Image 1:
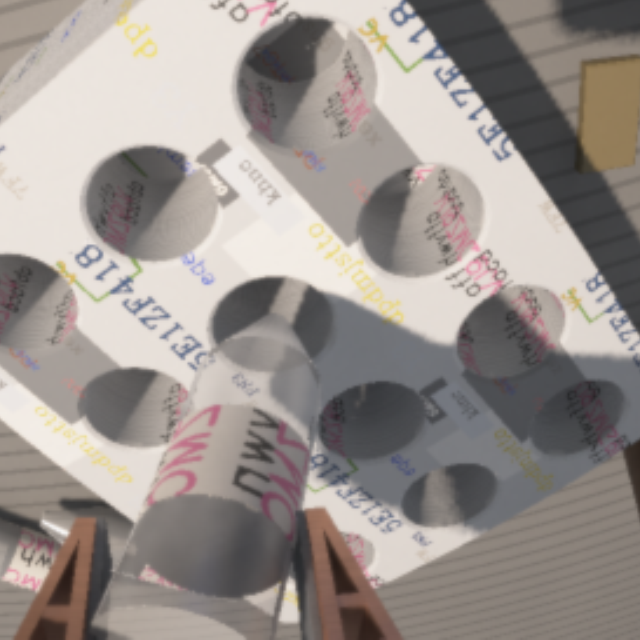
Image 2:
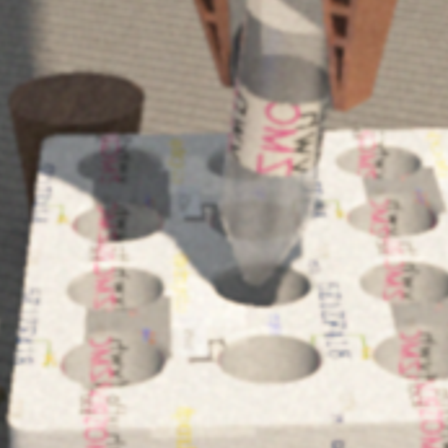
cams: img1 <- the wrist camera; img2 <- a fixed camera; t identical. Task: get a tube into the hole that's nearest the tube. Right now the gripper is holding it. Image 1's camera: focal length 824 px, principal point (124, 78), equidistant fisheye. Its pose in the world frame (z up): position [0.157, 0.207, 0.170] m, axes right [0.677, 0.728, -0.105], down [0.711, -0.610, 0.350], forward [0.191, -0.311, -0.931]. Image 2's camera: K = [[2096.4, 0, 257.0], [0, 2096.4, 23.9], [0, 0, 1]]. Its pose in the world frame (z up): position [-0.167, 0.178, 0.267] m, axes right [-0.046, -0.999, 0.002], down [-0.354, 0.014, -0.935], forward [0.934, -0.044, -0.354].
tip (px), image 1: (275, 325)
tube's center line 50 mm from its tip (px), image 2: (285, 78)
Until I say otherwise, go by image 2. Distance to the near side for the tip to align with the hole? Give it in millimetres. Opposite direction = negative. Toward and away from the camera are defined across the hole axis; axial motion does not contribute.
-2
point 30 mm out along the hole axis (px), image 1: (281, 456)
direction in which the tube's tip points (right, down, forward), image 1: [0.30, -0.29, 0.91]
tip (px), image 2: (255, 278)
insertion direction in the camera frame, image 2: [0.00, 0.94, 0.35]
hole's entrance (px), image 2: (262, 282)
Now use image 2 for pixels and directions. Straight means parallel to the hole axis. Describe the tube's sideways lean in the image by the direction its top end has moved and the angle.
Right, 6.8°
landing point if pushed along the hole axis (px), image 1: (274, 318)
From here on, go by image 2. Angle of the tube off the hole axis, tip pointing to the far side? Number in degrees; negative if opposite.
9.5
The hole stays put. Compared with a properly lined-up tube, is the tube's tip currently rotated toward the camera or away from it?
The tip is rotated 9.5° away from the camera.
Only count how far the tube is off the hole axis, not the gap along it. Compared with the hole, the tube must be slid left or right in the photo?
Right
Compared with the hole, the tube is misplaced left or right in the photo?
Left
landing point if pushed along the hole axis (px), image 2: (254, 286)
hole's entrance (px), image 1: (273, 329)
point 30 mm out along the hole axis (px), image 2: (262, 153)
